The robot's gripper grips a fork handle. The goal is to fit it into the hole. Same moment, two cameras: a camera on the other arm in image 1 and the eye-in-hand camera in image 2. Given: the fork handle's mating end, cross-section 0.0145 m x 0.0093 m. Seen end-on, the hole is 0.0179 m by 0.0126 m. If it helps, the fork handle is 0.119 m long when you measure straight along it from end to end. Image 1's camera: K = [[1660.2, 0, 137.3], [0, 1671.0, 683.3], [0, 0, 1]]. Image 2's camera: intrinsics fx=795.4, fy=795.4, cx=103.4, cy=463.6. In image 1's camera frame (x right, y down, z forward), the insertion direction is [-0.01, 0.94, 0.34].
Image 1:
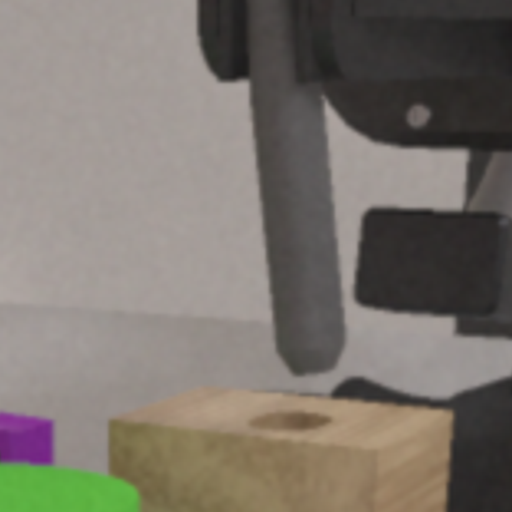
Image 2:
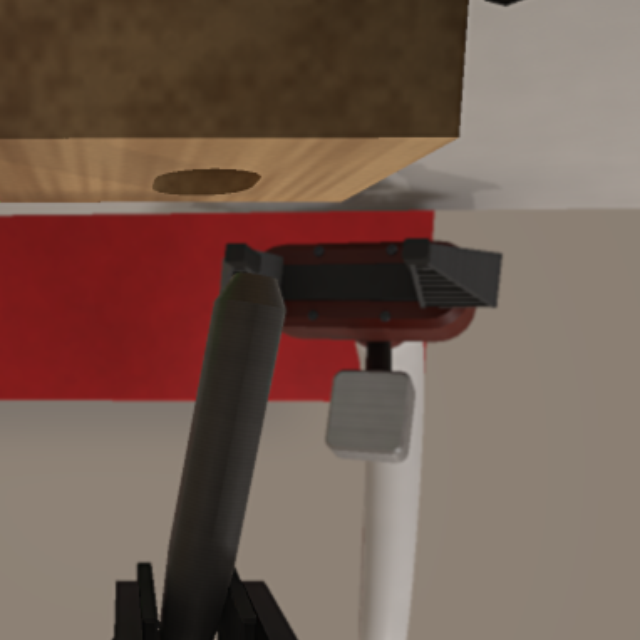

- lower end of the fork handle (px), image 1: [314, 372]
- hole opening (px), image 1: [290, 421]
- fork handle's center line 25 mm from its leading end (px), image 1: [297, 208]
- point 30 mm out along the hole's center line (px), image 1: [298, 236]
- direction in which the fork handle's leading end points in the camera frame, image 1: [0.13, 0.96, 0.25]
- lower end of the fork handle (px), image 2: [254, 277]
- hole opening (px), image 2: [204, 183]
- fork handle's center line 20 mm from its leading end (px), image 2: [227, 418]
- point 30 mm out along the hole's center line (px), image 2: [200, 426]
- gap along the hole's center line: 10.5 mm
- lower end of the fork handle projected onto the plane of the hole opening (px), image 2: [256, 198]
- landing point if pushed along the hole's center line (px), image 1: [310, 438]

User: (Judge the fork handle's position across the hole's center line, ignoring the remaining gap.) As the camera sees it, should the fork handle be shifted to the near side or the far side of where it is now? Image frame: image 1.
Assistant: the far side

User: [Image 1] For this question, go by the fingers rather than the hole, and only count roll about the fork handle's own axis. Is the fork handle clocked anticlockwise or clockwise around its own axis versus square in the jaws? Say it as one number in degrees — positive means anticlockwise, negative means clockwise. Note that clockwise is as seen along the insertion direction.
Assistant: 0

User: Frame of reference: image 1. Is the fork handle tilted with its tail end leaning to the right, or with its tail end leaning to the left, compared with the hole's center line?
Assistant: left

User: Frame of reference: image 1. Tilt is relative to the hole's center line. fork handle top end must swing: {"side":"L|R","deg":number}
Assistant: {"side":"R","deg":9}

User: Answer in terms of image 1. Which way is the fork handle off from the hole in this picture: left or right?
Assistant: right

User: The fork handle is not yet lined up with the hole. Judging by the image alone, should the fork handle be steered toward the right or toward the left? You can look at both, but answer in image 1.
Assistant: Toward the left

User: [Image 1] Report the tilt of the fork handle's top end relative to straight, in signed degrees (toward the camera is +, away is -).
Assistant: -5°

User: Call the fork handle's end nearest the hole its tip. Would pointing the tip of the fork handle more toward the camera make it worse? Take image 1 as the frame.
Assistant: Yes

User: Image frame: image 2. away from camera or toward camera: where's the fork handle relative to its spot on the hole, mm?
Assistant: away from camera, 13.0 mm

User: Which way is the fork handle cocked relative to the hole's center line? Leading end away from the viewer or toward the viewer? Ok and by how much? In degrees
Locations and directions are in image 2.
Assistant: 2° away
